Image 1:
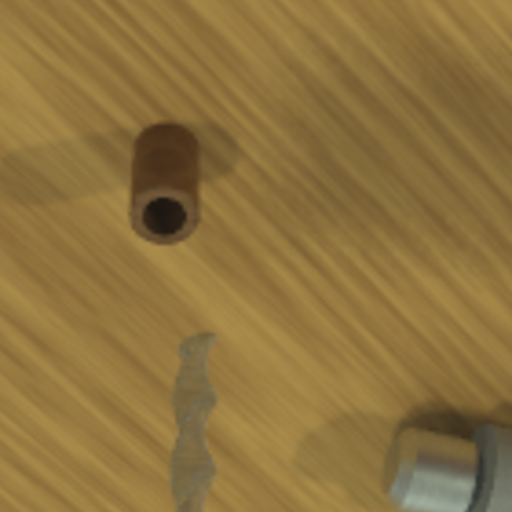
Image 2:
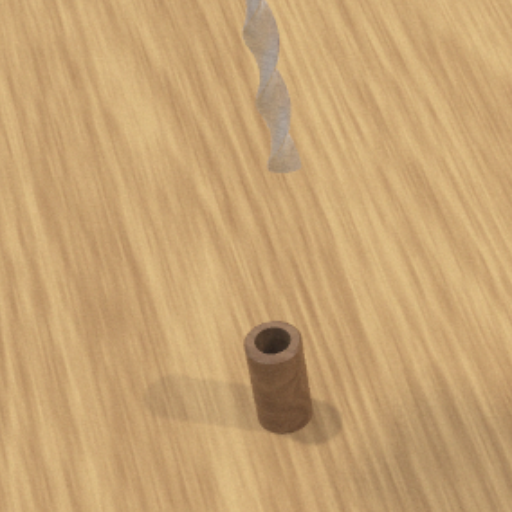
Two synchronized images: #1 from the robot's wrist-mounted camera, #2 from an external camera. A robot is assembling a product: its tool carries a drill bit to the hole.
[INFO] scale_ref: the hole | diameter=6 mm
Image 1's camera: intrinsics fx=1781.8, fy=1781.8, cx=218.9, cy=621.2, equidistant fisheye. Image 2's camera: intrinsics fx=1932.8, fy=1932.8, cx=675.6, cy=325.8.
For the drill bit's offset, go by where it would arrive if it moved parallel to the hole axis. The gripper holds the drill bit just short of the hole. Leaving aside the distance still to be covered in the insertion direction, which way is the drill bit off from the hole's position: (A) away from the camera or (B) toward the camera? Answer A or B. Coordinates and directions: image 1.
B

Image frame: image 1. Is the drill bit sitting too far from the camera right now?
No

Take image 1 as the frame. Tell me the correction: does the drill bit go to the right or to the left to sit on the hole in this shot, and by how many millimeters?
To the left, 4.4 millimeters

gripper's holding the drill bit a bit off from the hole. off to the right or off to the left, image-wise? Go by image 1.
to the right

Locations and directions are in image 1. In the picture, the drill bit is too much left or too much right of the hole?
Too much right
